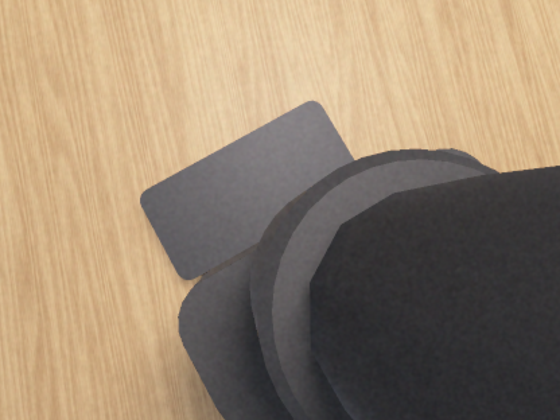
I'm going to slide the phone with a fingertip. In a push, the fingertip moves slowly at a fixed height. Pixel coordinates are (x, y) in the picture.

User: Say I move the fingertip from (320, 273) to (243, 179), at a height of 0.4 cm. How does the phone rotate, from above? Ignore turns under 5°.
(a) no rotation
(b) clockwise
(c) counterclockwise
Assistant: a
